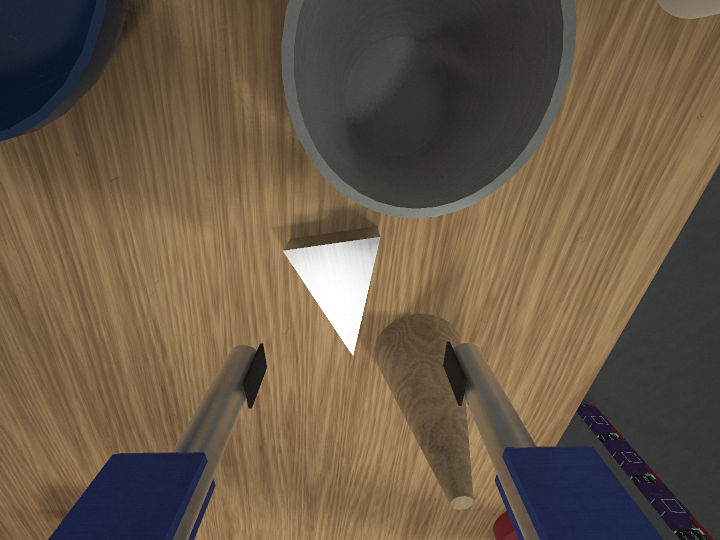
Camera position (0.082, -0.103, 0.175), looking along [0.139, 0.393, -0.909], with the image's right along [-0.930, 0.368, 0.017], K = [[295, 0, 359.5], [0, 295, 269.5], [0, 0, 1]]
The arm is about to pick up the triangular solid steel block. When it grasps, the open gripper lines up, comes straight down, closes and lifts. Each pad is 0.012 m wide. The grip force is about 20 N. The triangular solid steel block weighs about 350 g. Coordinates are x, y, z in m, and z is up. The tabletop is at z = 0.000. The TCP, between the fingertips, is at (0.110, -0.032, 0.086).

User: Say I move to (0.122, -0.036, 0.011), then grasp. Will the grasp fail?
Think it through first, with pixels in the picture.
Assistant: Open fingertips: (279, 272) and (391, 272)
Their height above the table: 0.011 m
Way in: clear.
The fingers overlap it by 0.010 m from their tips.
Width at the pads: 0.043 m
Once gripped, the pads press on it about 20° from head-on.
Weight: about 350 g
Center of mass: (340, 278), 0.004 m horizontally from the middle of where it's gripped
The pads can hold that.
Answer: No

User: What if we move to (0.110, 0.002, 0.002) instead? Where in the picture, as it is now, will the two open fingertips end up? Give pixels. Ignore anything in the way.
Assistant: (323, 308) and (423, 307)

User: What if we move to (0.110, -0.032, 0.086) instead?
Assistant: (267, 355) and (446, 353)
